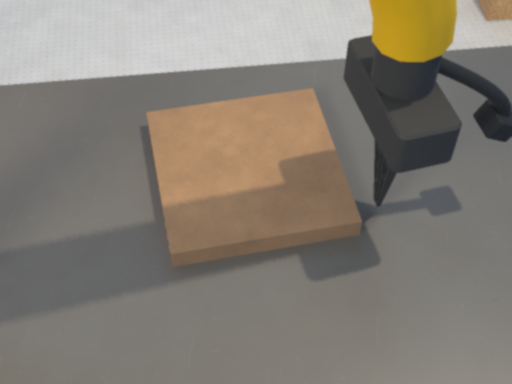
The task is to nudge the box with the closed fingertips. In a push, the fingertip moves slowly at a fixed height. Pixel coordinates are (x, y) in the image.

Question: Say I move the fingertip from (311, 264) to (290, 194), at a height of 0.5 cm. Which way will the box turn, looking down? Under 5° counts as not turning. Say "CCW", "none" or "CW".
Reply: CCW
